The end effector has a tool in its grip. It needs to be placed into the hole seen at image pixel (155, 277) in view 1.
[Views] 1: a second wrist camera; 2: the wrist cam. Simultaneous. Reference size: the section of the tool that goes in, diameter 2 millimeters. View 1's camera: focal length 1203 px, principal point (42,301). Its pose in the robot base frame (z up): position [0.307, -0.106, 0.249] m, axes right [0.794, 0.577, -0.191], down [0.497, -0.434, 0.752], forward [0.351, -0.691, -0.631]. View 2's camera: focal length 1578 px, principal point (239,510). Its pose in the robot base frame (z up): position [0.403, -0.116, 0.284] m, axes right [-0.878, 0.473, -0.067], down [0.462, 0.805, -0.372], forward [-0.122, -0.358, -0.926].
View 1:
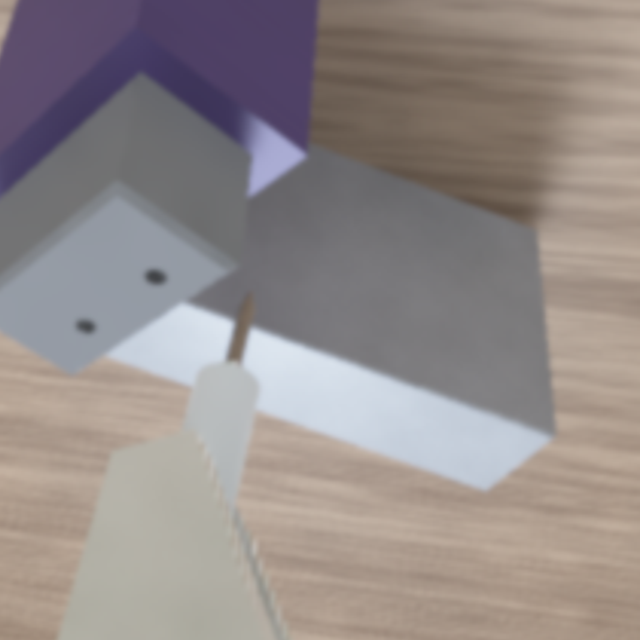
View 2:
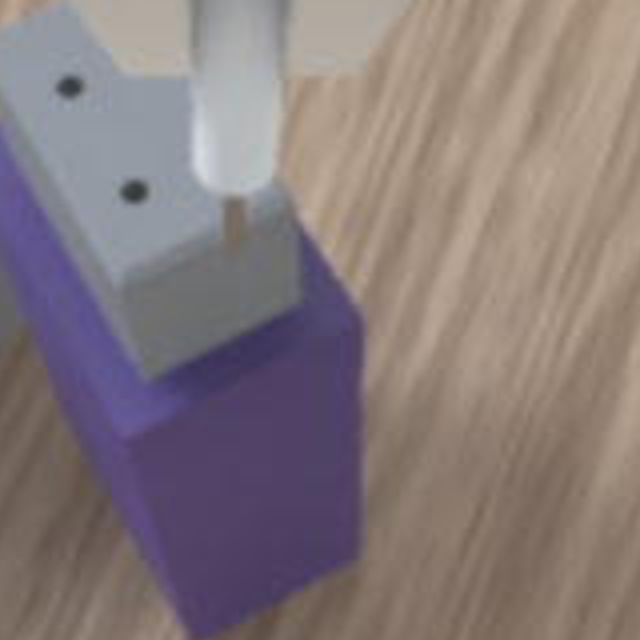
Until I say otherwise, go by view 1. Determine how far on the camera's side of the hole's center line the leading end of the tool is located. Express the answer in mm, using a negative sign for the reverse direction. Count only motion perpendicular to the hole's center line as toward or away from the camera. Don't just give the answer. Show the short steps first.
View 1: tip at (250,291), hole at (155,277)
View 2: tip at (232,259), hole at (134,191)
Let g be the gap along the axis, d the offset away from view 1's camera, and s the offset to the right in view 1
s ≈ 12.1 mm
In view 1 it looks -0.3 mm out along the axis: 0.75 g + 0.66 d - 0.03 s = -0.3
In view 2 it looks 7.6 mm across the axis (right is positive): -0.79 d - 0.61 s = 7.6
Solving: g = 16.8 mm, d = -19.0 mm
Answer: 19.0
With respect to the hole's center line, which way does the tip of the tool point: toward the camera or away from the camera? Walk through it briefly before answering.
Tip at (250,291)
20 mm back along its center line: (217,424)
If it were straight, that would be at (235,432)
The difference has a component of 5.1 px toward the camera
At about 5.45 px/mm, that's 5.1 / 5.45 = 0.9 mm
Its back end leans asin(0.9 / 20) = 3° that way, so its tip points away from the camera
Answer: Away
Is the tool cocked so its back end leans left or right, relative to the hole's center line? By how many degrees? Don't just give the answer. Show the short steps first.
Tip at (250,291)
20 mm back along its center line: (217,424)
If it were straight, that would be at (235,432)
The difference has a component of 18.8 px left
At about 9.55 px/mm, that's 18.8 / 9.55 = 2.0 mm
Its back end leans asin(2.0 / 20) = 6° that way, so its tip points right
Answer: Left, 6 deg
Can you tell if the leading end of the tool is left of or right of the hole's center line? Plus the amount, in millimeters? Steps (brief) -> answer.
Tip at (250,291), hole at (155,277)
Gap along the axis ≈ 16.9 mm
Pushed straight in, it lands at (261,190)
Its miss has a component of 92.1 px right
Scale that way ≈ 7.62 px/mm
Offset = 92.1 / 7.62 = 12.1 mm
Answer: Right, 12.1 mm
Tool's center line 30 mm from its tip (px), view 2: (238,34)
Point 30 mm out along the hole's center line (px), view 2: (92,8)
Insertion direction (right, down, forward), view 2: [0.07, 0.37, 0.93]
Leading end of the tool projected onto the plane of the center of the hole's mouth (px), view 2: (244,343)
